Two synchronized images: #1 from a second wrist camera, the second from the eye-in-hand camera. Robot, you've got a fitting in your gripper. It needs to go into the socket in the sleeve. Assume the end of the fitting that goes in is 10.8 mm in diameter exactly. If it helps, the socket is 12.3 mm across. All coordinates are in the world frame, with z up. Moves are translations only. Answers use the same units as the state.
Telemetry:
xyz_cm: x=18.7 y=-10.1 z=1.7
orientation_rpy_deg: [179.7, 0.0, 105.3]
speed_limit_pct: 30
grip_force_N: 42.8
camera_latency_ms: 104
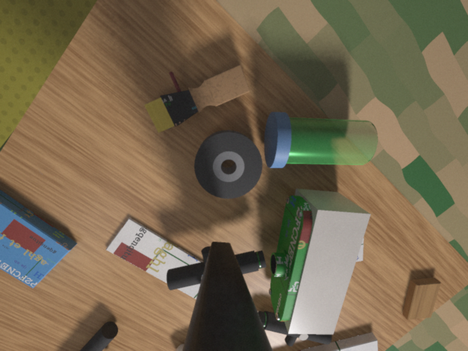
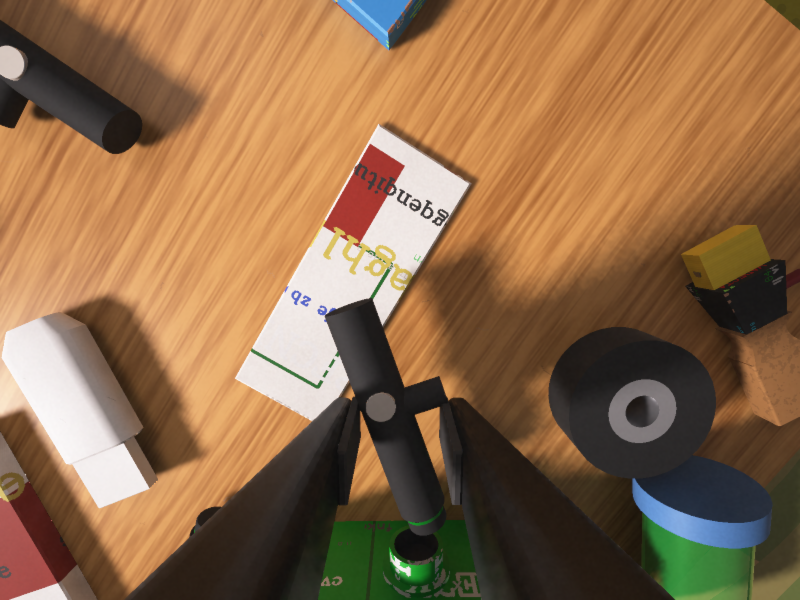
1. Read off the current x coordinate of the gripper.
18.7
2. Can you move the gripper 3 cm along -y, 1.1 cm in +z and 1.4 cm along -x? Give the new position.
x=17.3 y=-13.1 z=2.8
